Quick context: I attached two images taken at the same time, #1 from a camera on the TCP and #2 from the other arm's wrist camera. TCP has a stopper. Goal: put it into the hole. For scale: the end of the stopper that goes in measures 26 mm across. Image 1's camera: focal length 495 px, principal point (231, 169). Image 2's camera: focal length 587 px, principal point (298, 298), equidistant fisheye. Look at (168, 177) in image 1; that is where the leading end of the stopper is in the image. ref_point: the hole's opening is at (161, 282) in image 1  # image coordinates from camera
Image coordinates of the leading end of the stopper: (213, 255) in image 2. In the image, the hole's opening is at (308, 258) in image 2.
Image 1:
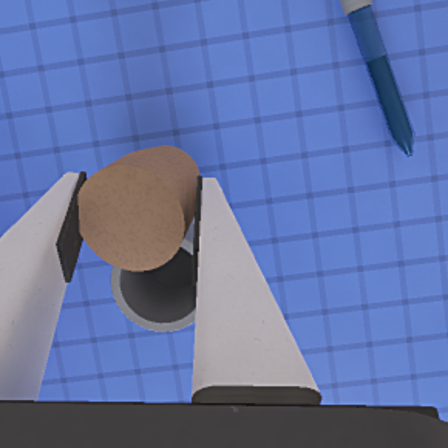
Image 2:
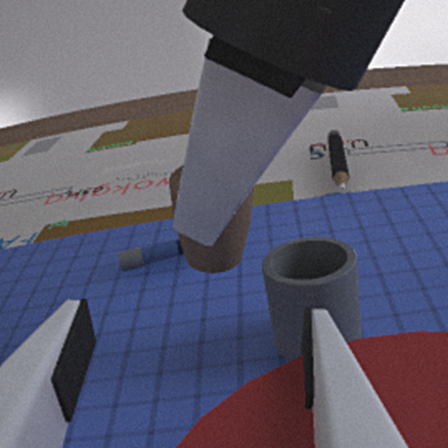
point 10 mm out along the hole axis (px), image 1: (155, 295)
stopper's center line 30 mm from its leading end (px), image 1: (130, 217)
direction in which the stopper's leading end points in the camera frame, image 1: [0.18, -0.31, 0.93]
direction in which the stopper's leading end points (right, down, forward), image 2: [-0.06, 0.74, 0.67]
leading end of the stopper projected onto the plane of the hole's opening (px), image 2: (215, 261)
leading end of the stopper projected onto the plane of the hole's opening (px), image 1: (169, 176)

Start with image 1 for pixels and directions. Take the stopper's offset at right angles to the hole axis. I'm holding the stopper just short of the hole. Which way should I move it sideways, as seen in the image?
Left.

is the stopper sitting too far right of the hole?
yes

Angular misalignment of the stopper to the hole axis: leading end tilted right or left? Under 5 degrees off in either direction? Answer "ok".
right

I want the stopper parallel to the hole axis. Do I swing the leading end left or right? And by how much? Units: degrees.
left, 8 degrees

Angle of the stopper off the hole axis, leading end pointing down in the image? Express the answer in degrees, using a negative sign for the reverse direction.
-11

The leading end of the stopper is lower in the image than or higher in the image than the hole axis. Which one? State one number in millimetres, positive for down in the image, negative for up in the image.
-33.6

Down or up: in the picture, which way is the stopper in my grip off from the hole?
up
